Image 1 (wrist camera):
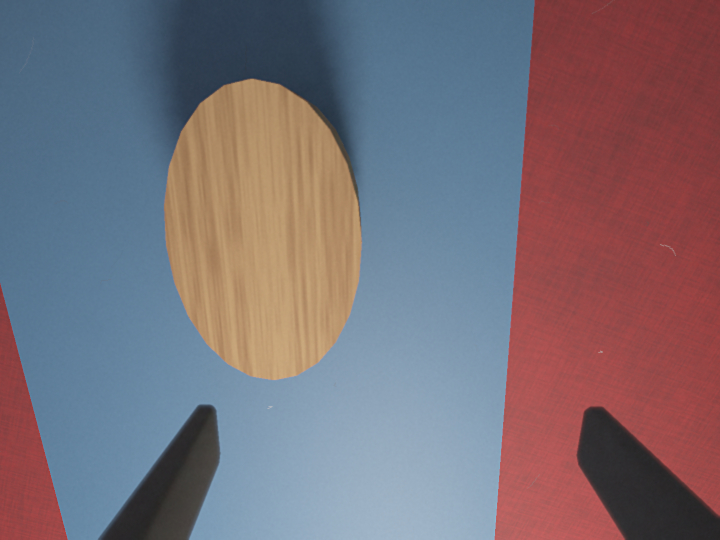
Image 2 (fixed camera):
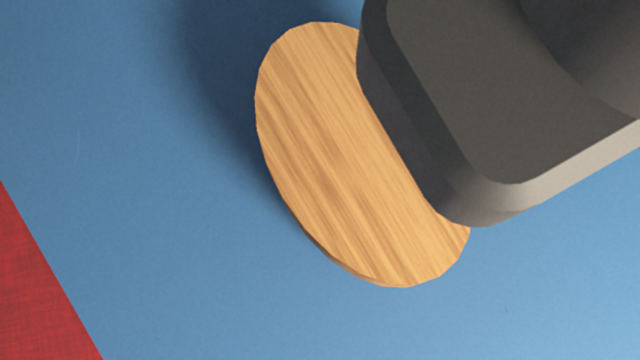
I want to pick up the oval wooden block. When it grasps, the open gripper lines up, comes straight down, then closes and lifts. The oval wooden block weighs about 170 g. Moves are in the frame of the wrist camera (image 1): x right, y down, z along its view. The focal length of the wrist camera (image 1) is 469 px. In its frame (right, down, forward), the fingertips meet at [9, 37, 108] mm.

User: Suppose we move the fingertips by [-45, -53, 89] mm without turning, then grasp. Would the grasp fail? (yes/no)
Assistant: no

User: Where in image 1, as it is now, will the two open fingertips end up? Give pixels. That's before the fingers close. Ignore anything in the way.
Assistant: [174, 231] and [373, 232]

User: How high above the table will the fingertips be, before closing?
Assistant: 24 mm

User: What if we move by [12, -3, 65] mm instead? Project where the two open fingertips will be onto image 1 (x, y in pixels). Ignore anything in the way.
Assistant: [303, 362] and [529, 363]

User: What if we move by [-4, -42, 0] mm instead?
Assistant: [200, 250] and [562, 253]

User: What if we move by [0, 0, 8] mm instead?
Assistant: [228, 420] and [564, 422]

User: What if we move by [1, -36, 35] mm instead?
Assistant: [257, 273] and [530, 275]
